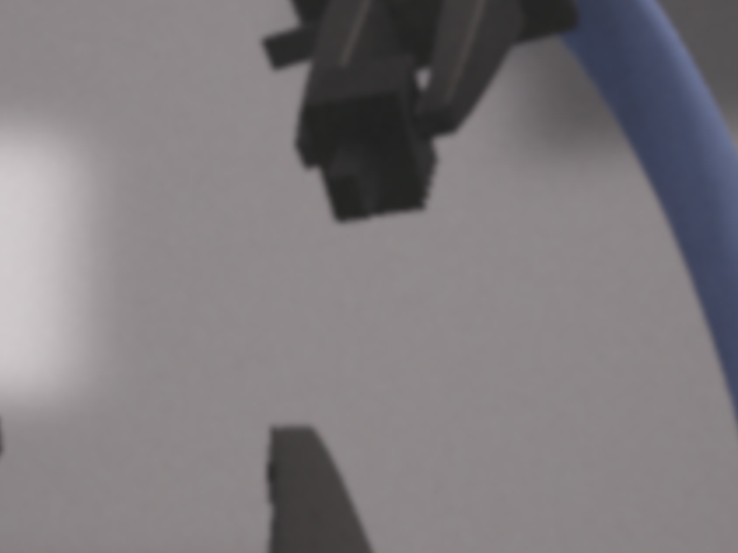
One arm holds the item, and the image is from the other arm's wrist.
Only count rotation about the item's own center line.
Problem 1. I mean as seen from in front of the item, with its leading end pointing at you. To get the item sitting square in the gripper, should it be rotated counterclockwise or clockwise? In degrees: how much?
6 degrees counterclockwise
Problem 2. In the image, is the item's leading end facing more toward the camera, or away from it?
Toward
